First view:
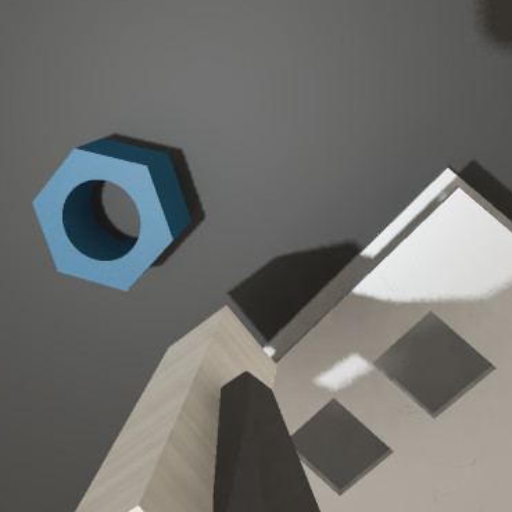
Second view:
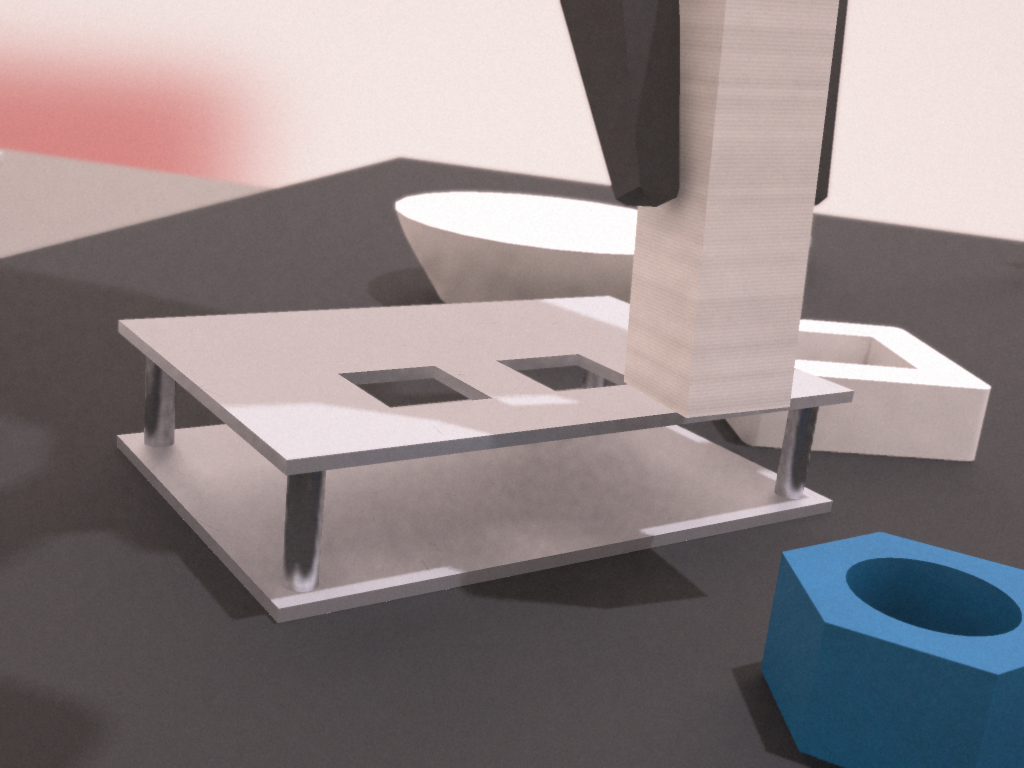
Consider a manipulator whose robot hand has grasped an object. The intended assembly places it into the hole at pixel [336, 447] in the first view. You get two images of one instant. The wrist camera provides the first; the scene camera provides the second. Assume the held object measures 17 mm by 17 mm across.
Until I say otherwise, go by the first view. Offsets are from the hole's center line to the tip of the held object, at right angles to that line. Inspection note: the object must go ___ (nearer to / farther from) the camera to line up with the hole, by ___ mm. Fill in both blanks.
Farther from, 17.0 mm

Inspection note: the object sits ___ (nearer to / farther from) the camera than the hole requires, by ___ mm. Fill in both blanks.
Nearer to, 17.0 mm

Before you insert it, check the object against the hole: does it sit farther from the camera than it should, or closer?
Closer

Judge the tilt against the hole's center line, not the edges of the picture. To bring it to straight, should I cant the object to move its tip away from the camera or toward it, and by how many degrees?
Tip toward the camera, 1.7°

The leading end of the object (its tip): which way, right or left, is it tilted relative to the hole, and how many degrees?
Left, 2.6°

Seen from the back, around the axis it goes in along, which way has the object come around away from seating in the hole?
Clockwise

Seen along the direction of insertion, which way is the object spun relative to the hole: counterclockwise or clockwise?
It's spun clockwise.

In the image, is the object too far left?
Yes

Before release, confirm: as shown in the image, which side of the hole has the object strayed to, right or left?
Left

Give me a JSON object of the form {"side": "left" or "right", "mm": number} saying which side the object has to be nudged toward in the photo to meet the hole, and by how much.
{"side": "right", "mm": 28.9}
